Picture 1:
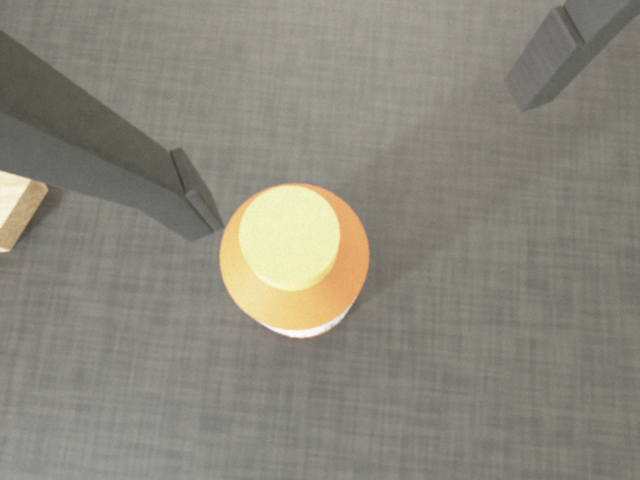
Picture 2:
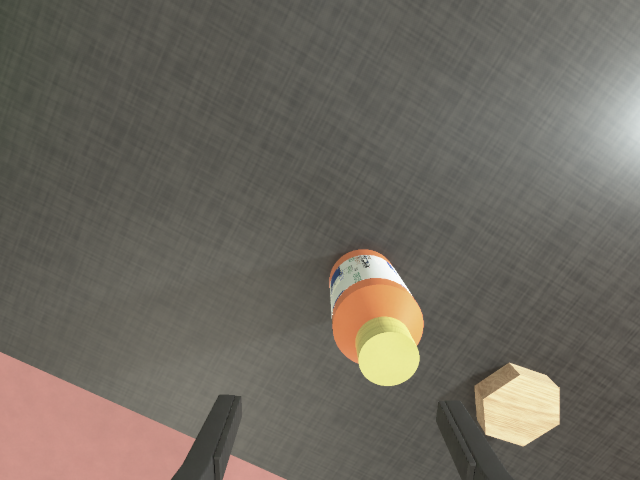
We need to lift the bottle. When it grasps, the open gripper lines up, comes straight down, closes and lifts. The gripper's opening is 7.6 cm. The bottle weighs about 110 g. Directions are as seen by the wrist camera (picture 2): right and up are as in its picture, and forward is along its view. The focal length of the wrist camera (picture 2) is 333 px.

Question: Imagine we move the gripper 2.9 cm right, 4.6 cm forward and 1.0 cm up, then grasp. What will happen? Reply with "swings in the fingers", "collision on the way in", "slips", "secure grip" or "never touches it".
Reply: secure grip

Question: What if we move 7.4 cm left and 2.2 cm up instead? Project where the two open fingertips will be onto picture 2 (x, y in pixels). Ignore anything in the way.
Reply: [52, 349] and [247, 354]

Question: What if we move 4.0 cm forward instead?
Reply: [260, 366] and [409, 370]

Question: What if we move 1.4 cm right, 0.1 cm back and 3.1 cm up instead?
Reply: [277, 326] and [472, 331]

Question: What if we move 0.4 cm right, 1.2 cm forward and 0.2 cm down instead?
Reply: [257, 395] and [435, 400]

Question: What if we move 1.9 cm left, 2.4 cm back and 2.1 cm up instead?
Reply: [166, 377] and [404, 383]

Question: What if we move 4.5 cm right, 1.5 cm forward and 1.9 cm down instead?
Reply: [354, 433] and [528, 437]

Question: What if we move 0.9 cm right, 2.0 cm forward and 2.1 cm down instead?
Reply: [273, 430] and [442, 435]

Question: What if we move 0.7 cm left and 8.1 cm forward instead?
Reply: [261, 342] and [381, 345]
